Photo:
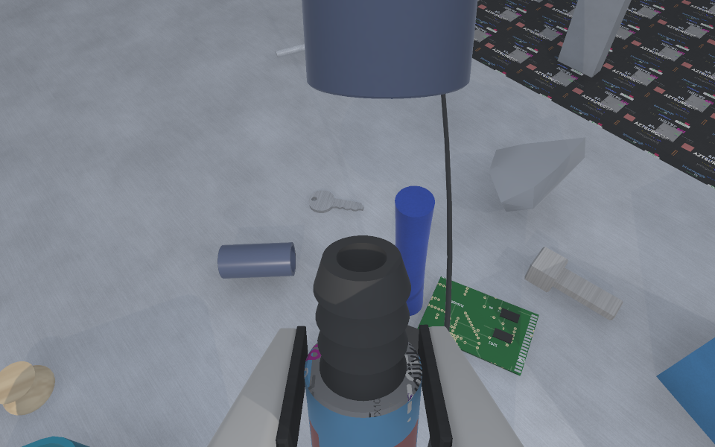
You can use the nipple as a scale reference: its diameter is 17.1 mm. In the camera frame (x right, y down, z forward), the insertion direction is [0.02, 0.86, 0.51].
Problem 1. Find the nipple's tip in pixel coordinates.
[361, 256]
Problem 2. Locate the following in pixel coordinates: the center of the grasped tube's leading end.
[387, 80]
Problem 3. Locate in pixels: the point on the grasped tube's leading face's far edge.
[385, 66]
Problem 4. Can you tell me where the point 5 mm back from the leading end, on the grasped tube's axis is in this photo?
[388, 41]
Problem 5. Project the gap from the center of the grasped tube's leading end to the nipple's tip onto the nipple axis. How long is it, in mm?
29.0 mm
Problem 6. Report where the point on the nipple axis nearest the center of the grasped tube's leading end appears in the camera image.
[359, 80]
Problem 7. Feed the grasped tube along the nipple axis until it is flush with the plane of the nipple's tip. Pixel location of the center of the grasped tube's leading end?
[384, 257]
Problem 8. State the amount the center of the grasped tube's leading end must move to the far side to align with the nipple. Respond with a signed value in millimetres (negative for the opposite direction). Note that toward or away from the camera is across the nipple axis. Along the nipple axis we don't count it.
0.1
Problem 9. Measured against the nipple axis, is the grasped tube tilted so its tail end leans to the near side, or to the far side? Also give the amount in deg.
3° to the far side
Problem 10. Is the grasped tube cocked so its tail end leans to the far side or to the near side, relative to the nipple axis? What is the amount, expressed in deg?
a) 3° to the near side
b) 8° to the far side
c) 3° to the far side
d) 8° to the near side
c
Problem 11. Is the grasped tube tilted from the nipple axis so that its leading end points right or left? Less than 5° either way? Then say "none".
none
